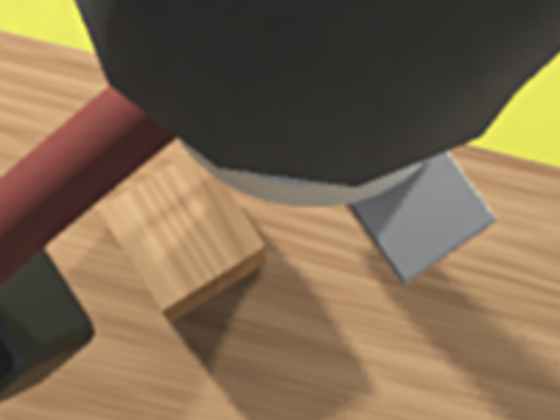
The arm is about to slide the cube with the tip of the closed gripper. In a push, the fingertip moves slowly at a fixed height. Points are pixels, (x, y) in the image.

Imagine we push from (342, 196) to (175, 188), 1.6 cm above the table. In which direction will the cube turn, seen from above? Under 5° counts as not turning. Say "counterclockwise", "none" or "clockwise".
counterclockwise

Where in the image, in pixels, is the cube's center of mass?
(184, 236)
